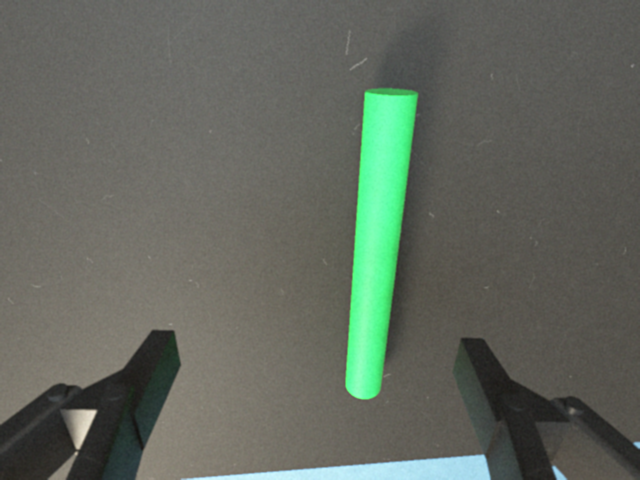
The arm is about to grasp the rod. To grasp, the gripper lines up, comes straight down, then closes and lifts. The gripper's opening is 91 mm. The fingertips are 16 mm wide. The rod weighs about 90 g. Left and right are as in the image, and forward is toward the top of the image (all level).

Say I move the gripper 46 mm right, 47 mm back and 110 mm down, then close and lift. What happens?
It's held firmly, and lifts cleanly.

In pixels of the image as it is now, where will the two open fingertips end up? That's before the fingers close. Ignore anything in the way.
(320, 279) and (466, 283)

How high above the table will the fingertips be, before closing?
10 mm

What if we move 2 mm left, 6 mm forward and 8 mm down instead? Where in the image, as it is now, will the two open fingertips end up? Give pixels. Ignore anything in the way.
(177, 318) and (447, 325)

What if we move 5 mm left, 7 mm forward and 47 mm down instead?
(201, 255) and (415, 261)

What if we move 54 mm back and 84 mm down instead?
(241, 315) and (398, 319)

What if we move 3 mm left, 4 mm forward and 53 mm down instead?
(209, 256) and (416, 261)
